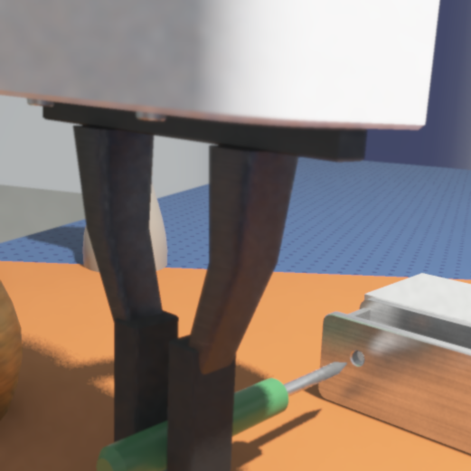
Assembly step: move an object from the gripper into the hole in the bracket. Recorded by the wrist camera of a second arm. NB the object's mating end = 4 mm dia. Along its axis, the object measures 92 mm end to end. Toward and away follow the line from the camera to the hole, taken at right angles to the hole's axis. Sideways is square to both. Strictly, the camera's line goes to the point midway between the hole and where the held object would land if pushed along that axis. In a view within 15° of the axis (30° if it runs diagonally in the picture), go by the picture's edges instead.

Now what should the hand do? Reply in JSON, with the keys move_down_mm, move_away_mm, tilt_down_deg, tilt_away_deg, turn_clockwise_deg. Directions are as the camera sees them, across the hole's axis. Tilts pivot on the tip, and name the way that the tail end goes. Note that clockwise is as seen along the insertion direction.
{"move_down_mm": 0.1, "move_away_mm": 0.7, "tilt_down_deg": 1, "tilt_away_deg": 0, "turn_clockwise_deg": 0}
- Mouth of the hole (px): [357, 358]
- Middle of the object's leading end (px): [346, 363]
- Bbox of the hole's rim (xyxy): [351, 351, 363, 365]
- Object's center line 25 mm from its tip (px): [298, 385]
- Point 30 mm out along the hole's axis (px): [302, 385]
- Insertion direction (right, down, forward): [0.59, -0.18, 0.79]
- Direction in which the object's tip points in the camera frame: [0.60, -0.16, 0.78]
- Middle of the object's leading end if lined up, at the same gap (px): [344, 364]
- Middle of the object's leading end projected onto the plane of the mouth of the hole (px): [358, 357]
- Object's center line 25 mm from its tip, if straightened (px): [299, 386]
